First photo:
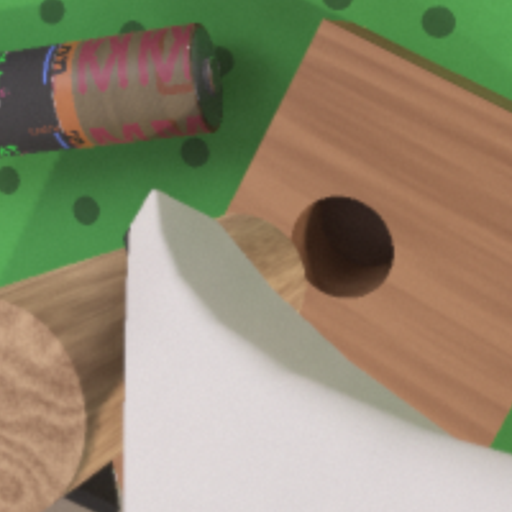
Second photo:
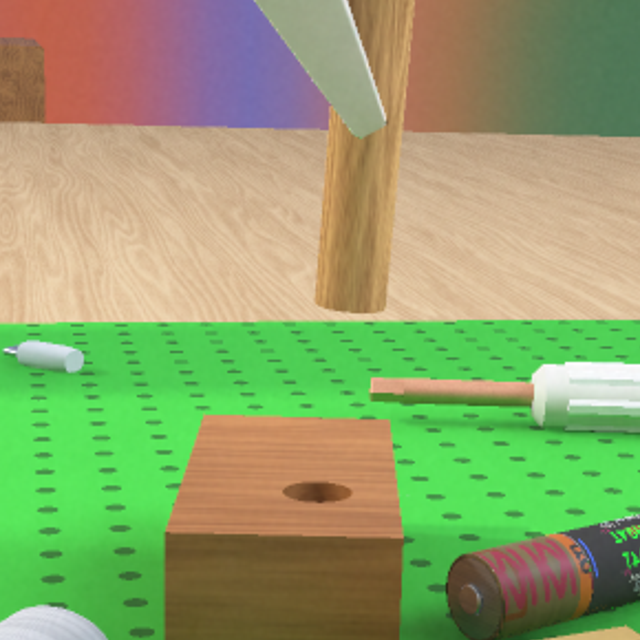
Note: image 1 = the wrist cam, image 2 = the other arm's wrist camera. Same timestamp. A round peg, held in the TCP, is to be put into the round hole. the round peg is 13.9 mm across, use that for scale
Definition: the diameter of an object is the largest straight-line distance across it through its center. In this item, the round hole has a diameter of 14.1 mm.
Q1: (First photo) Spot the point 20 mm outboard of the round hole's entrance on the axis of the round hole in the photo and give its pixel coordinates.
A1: (315, 274)

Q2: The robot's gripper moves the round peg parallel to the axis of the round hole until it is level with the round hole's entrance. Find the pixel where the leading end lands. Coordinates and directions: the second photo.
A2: (344, 492)

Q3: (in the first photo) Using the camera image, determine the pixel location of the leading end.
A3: (243, 277)

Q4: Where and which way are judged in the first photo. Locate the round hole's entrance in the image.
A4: (341, 247)

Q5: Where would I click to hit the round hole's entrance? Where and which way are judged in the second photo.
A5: (317, 492)

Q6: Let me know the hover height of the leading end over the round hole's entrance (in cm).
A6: 3.81 cm

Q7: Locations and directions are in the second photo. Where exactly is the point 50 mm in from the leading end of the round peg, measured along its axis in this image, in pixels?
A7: (373, 41)

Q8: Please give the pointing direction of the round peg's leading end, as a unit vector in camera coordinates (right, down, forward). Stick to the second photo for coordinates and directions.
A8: [-0.10, 0.96, 0.28]

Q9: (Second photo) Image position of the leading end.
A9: (350, 305)

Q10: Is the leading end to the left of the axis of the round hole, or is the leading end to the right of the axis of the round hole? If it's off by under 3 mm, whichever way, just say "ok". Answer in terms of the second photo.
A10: Right

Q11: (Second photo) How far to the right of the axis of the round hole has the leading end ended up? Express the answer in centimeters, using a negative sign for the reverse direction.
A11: +0.53

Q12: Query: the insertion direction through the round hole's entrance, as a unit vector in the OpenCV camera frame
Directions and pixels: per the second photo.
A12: [-0.04, 0.96, 0.26]

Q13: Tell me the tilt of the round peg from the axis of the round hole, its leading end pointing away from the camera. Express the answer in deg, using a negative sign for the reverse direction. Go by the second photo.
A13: +1

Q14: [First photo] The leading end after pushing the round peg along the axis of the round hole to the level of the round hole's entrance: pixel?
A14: (307, 226)

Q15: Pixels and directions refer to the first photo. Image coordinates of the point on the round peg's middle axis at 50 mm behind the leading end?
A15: (50, 376)
